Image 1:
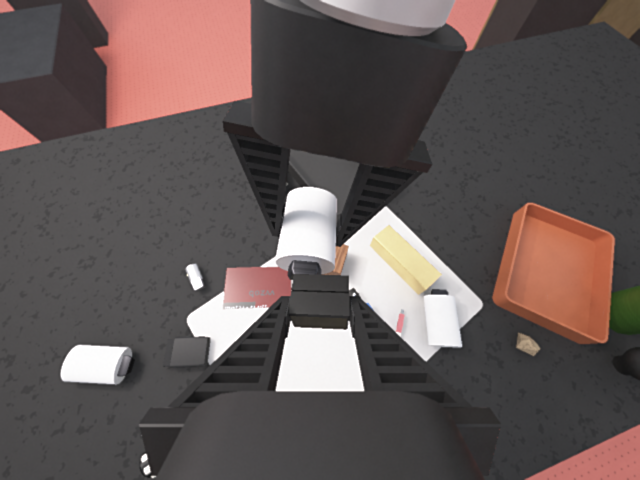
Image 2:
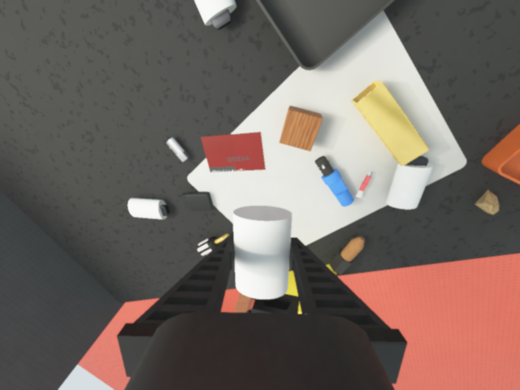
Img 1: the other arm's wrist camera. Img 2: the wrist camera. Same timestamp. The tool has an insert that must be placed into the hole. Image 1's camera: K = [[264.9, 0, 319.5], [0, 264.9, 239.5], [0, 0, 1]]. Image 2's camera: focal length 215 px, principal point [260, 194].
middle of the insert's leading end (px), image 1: [303, 278]
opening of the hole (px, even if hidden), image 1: [321, 282]
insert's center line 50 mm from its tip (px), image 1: [310, 215]
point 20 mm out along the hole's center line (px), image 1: [323, 253]
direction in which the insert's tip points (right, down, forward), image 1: [-0.06, 0.81, -0.59]
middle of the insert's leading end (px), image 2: [261, 295]
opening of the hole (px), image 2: [276, 302]
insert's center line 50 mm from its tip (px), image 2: [262, 234]
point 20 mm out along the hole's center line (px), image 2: [277, 279]
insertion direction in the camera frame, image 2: [0.00, 0.94, 0.33]
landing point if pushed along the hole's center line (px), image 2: [261, 298]
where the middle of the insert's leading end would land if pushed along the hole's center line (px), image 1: [303, 282]

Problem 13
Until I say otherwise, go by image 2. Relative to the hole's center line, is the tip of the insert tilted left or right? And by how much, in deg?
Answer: 0°

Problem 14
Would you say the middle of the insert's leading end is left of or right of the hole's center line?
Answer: left

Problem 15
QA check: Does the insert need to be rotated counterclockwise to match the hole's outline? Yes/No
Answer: No

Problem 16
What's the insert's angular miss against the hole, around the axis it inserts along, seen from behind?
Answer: 7 degrees counterclockwise

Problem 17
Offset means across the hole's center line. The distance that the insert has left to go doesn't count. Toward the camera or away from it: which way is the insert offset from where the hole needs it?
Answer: Away

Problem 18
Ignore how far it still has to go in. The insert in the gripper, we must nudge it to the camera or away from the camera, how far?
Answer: To the camera, 2.5 mm.

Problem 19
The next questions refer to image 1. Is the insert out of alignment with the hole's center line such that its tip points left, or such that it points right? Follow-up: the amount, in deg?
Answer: 0°
